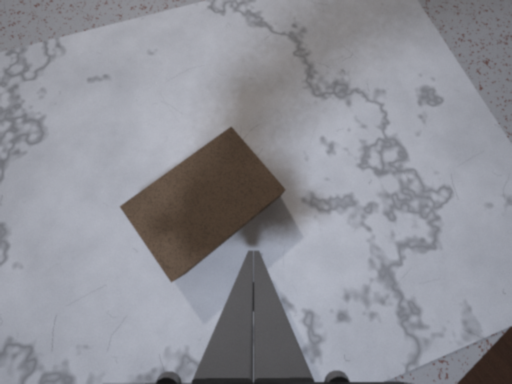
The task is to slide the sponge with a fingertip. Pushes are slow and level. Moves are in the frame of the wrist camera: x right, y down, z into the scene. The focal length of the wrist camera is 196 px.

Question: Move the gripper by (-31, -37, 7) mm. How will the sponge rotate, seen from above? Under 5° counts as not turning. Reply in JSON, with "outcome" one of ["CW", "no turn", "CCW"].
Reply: {"outcome": "no turn"}

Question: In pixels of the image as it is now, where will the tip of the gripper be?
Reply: (210, 202)
